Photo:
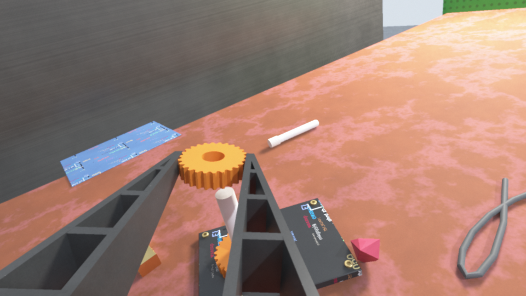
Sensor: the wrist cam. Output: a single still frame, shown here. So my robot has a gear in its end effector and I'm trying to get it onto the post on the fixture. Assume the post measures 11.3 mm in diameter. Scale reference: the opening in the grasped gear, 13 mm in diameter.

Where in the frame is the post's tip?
(224, 193)

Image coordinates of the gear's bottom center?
(213, 171)

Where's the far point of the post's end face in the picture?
(222, 188)

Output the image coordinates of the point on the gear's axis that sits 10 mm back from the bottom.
(213, 156)

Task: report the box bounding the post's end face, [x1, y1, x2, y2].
[215, 187, 233, 199]

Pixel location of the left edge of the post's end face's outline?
(215, 196)

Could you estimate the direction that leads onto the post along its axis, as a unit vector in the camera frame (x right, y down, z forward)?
[0.20, 0.86, 0.46]

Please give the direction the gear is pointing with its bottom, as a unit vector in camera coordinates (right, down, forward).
[-0.03, 0.90, 0.43]

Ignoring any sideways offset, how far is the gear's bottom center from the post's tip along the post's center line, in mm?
13.4 mm

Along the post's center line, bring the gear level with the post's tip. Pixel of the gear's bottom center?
(220, 190)

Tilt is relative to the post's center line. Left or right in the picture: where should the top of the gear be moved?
Left

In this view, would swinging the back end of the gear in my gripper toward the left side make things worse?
No

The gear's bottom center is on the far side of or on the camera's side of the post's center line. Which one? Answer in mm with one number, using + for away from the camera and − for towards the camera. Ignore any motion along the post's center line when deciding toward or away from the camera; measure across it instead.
4.2
